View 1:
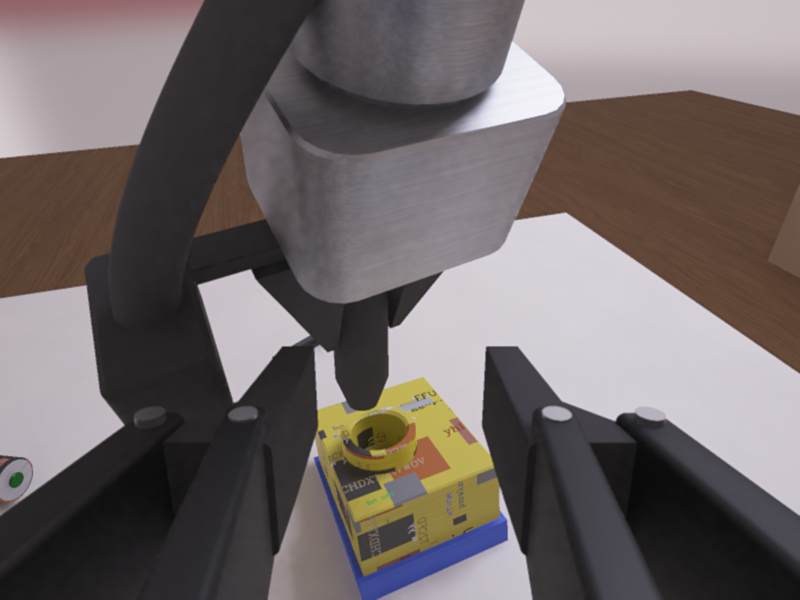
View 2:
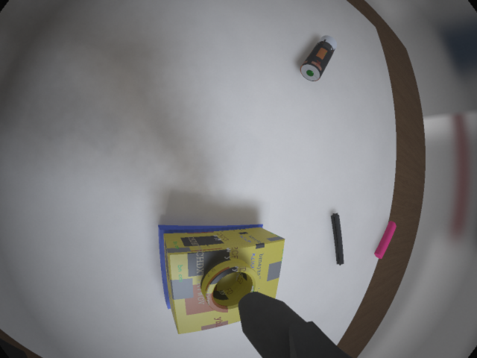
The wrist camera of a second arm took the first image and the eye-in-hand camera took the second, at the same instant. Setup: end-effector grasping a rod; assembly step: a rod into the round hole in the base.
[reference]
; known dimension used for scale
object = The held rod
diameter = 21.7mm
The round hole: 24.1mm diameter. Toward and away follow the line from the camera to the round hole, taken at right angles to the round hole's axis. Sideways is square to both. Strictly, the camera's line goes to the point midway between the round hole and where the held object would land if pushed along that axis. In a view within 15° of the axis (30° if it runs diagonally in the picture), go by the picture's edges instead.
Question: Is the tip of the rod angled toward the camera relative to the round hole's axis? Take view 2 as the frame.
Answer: yes
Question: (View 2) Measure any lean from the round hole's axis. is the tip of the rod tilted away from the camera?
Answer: no
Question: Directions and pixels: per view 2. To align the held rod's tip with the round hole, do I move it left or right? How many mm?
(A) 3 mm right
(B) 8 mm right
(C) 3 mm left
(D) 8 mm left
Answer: C
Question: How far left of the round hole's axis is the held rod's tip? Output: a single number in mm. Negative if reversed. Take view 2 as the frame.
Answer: -3
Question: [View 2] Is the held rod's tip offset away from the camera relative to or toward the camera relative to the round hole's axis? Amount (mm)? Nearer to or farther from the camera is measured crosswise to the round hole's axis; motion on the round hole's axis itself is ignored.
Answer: toward, 4 mm
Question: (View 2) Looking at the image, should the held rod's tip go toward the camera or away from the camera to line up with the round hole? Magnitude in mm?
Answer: away, 4 mm
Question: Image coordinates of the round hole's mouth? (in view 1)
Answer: (378, 428)
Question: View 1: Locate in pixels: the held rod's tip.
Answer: (363, 402)
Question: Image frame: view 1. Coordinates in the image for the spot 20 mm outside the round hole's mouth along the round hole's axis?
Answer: (373, 390)
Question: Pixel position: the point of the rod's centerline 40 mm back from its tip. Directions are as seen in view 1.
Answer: (359, 313)
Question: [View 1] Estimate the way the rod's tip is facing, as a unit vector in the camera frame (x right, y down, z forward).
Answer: [0.00, 0.92, 0.38]
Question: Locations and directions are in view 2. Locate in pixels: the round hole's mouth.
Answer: (234, 291)
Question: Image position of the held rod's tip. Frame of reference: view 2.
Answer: (249, 301)
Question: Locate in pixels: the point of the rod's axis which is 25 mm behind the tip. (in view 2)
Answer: (282, 337)
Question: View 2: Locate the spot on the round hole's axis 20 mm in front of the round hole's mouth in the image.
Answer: (253, 313)
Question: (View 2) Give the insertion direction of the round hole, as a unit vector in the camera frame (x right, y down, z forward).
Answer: [-0.45, -0.05, 0.89]
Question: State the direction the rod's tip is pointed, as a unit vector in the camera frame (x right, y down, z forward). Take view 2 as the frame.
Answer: [-0.45, -0.14, 0.88]
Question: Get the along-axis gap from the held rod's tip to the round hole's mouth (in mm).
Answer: 16 mm
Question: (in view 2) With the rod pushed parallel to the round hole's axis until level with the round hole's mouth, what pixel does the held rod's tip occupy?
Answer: (234, 284)
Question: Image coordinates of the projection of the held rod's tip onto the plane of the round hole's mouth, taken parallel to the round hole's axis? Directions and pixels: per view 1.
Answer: (367, 432)
